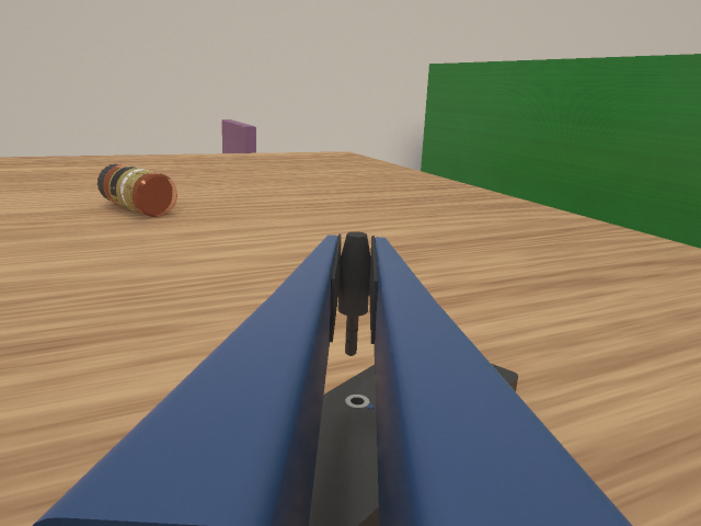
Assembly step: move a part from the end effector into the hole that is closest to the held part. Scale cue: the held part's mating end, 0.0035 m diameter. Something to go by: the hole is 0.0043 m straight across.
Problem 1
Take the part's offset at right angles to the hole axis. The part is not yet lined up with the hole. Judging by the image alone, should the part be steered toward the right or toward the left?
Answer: Toward the right

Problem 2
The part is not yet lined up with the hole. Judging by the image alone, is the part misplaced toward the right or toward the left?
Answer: Toward the left

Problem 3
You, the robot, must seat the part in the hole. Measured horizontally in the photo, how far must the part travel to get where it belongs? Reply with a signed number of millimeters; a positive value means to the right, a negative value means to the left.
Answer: +2.7 mm
